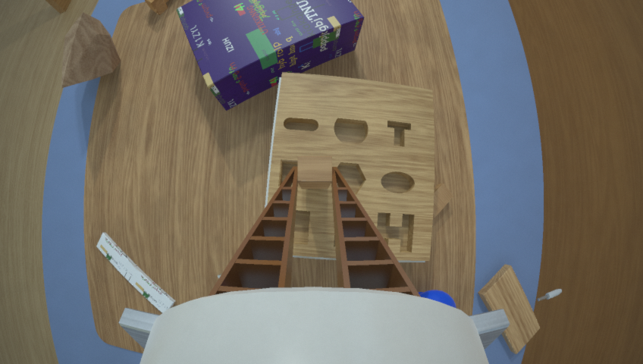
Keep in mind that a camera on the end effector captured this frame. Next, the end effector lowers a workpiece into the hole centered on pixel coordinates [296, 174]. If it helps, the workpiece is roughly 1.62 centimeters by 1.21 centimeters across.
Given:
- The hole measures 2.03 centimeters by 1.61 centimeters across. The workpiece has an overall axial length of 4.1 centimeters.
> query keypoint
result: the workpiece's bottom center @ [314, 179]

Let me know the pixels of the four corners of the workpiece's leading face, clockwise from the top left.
[301, 169], [327, 169], [327, 188], [301, 188]
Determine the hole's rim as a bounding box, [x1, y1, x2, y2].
[279, 160, 313, 187]
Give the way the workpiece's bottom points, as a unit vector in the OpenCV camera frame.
[-0.03, 0.11, 0.99]
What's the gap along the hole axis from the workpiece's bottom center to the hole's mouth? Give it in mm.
Hard to tell from nearly end-on: roughly 5 to 24 mm. A side view would help.
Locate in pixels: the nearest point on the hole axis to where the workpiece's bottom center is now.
[295, 172]
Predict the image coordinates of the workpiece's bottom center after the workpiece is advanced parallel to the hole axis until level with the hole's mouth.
[314, 180]
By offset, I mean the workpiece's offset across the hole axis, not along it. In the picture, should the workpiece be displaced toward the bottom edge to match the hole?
No
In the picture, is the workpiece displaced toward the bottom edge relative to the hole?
Yes
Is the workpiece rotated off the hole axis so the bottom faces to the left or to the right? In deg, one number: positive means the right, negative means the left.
1.3
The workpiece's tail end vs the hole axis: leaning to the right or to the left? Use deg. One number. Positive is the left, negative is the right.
1.3
